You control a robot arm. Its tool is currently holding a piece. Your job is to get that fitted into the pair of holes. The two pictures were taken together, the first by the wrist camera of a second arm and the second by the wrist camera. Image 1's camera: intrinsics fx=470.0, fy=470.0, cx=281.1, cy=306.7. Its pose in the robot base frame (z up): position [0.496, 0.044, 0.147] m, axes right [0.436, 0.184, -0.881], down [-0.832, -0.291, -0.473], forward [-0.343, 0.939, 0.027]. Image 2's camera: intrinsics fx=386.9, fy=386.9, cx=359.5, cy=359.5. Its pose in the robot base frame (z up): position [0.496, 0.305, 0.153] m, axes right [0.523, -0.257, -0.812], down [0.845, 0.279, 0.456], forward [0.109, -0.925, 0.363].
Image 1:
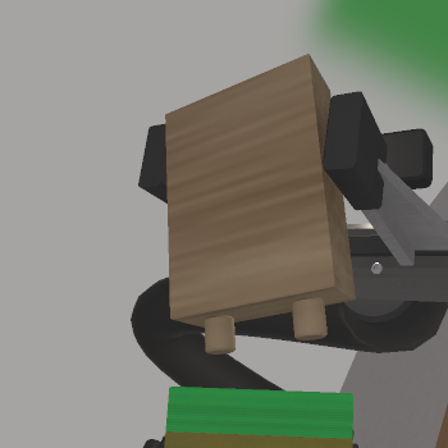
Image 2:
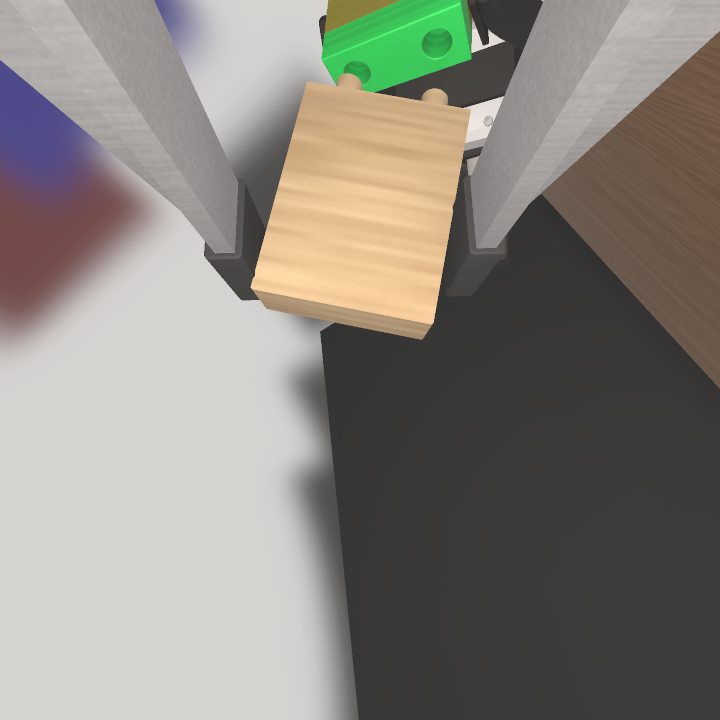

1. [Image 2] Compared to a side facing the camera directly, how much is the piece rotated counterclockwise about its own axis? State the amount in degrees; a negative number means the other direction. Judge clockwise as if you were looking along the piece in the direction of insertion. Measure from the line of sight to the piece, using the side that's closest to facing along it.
6.3

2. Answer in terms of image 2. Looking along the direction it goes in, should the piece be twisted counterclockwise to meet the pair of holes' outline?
Yes.

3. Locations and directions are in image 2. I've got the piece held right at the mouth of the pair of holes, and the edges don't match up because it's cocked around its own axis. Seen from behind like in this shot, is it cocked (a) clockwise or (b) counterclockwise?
a

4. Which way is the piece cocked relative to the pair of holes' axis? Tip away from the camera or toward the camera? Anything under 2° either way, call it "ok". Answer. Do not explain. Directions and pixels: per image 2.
ok
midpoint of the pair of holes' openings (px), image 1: (262, 390)
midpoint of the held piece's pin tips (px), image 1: (264, 345)
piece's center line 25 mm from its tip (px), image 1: (257, 259)
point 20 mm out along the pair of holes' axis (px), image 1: (265, 317)
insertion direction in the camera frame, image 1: [-0.04, 0.98, -0.20]
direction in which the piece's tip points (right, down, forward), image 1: [0.08, 0.97, -0.24]
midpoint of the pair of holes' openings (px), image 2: (395, 60)
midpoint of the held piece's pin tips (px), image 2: (392, 91)
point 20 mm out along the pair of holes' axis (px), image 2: (391, 111)
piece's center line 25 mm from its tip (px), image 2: (377, 157)
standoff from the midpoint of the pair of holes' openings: 12 mm
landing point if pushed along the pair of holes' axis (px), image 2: (394, 60)
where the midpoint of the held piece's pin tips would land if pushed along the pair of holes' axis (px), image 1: (262, 390)

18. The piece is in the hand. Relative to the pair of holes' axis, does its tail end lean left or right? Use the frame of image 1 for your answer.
left

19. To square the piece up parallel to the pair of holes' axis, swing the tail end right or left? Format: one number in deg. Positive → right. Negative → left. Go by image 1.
6.6
